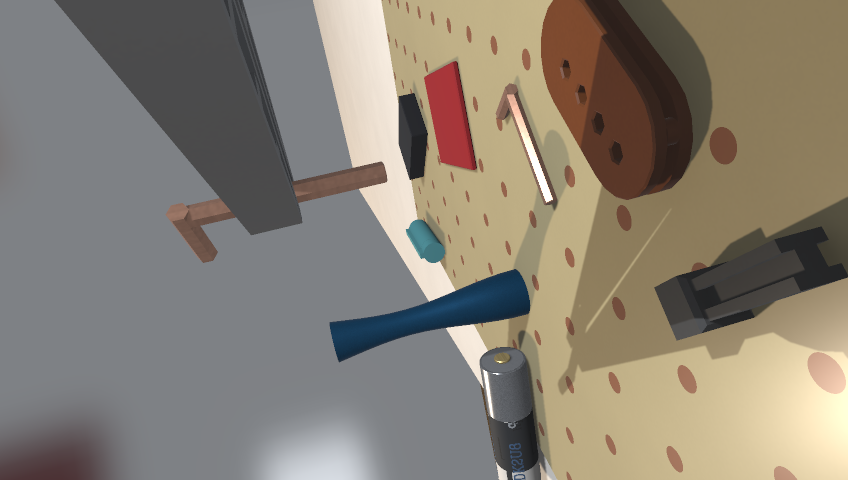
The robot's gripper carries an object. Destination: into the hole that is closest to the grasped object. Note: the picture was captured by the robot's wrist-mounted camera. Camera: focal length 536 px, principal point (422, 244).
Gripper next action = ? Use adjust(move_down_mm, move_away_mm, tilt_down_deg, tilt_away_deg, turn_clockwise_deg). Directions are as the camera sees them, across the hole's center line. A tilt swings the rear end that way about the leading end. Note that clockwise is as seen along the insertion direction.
adjust(0.0, 0.0, 0, 0, 0)
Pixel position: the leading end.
(385, 171)
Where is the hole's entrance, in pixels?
(597, 122)
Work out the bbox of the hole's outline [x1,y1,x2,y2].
[592, 112, 602, 132]
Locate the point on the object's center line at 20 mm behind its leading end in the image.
(286, 194)
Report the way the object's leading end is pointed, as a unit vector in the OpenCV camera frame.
[0.96, -0.24, 0.14]
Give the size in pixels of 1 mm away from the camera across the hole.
2.4
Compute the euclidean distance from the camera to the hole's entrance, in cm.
12.3 cm
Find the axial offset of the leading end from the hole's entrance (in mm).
47
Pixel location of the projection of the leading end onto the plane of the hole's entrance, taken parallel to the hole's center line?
(597, 122)
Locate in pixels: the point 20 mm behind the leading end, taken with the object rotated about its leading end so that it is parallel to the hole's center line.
(286, 194)
